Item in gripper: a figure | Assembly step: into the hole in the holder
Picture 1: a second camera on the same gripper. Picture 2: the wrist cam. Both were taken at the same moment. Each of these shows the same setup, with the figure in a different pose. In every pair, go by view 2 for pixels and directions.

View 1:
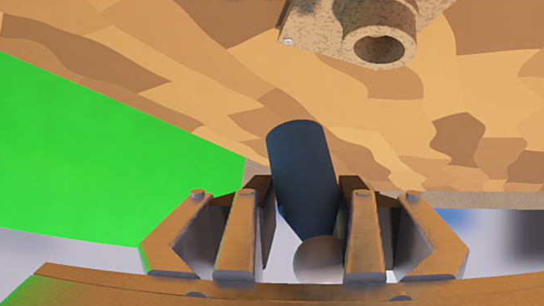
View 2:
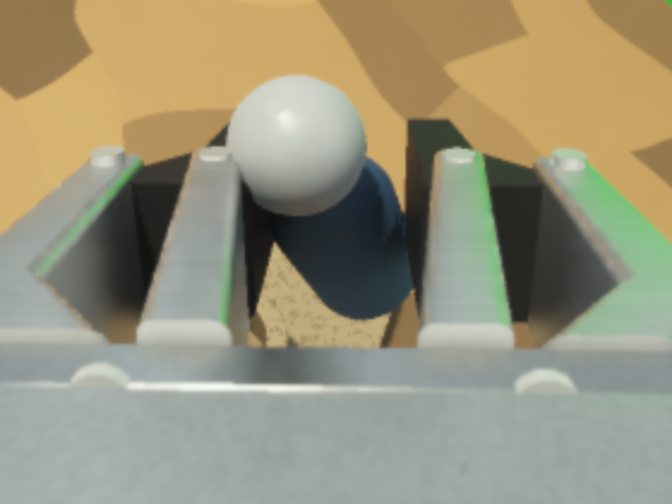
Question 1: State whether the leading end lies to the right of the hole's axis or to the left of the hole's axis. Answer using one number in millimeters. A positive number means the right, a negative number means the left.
32.0
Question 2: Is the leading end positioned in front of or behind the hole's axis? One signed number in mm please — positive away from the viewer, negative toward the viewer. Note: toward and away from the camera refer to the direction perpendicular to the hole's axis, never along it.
-4.0
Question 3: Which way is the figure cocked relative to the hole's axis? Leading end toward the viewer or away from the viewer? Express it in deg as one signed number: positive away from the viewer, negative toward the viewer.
9.3
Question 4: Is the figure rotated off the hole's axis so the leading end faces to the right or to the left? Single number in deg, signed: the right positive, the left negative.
18.2
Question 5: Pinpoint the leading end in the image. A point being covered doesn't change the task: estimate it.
x=364, y=267

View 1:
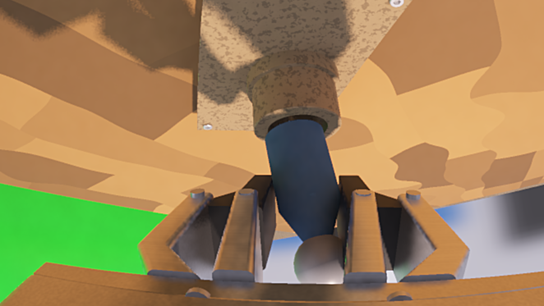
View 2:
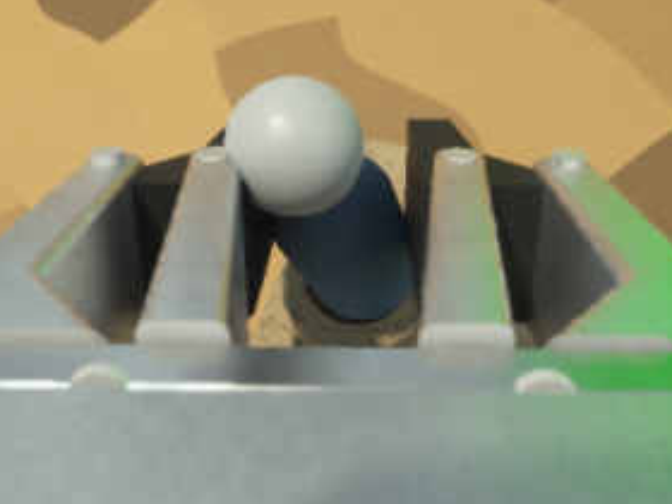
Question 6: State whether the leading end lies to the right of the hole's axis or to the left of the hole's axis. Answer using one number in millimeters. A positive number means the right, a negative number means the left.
1.8
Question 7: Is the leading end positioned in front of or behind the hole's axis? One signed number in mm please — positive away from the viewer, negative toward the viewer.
-0.4
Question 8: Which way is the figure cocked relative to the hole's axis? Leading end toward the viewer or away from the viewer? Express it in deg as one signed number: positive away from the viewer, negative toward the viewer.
3.4
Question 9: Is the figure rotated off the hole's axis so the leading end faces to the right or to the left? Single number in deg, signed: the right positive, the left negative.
7.5
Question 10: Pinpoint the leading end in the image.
x=366, y=266

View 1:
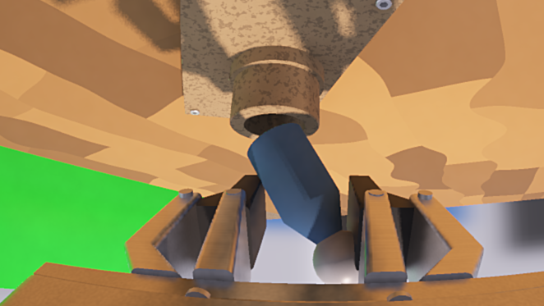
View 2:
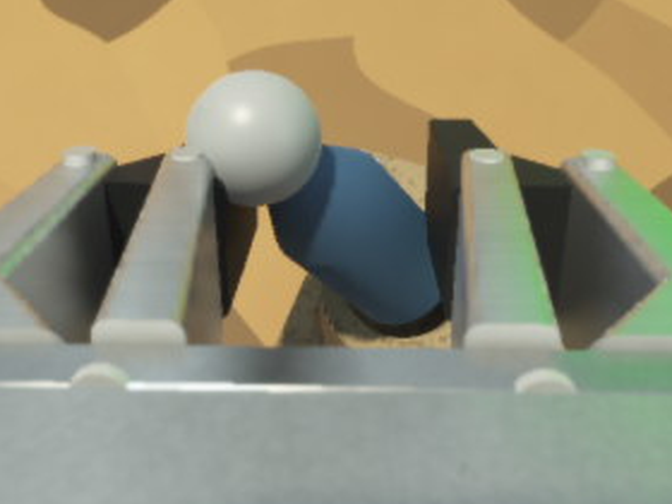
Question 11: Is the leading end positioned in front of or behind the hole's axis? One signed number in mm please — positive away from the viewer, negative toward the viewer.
0.0
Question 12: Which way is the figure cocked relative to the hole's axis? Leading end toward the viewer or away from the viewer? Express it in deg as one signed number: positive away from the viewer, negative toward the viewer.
6.7
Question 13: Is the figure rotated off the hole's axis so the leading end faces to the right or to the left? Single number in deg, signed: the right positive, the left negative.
29.3
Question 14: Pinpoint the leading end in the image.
x=402, y=271
